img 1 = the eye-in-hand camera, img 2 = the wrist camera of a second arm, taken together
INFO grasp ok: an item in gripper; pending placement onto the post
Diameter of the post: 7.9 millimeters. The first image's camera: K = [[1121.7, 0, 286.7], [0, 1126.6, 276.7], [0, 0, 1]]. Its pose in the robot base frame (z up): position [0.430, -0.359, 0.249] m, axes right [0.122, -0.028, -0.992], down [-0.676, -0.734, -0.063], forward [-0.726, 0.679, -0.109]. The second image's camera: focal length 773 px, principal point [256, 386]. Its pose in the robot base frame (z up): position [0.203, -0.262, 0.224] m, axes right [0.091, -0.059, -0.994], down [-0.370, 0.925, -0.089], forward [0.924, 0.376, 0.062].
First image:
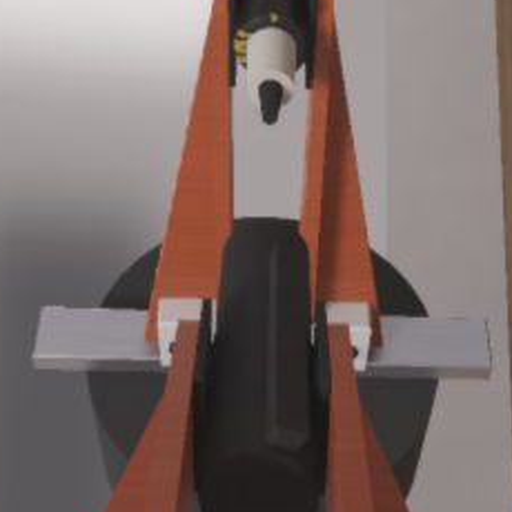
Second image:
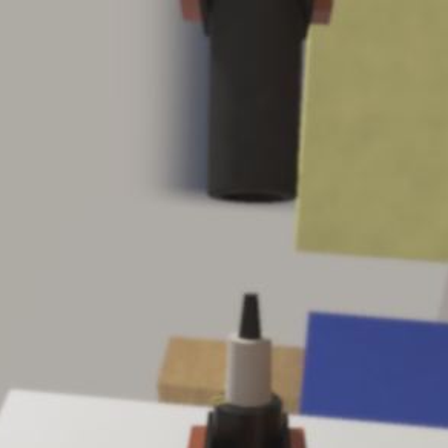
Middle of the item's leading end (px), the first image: [265, 257]
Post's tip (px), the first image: [270, 118]
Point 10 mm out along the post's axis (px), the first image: [269, 161]
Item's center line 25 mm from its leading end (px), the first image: [263, 355]
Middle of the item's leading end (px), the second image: [252, 197]
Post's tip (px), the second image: [251, 294]
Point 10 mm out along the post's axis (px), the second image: [252, 232]
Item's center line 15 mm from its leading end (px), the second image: [254, 87]
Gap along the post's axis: 16.7 mm
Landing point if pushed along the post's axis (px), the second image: [249, 313]
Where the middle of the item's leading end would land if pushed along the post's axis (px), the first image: [267, 183]
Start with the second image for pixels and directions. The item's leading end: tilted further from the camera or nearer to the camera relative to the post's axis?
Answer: Nearer
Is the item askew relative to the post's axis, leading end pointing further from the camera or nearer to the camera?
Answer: Nearer
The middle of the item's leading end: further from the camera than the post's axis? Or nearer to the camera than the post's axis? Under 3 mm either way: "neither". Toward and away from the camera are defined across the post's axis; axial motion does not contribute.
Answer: Nearer
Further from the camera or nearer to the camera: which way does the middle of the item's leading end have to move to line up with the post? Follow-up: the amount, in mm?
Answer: Further, 12.4 mm
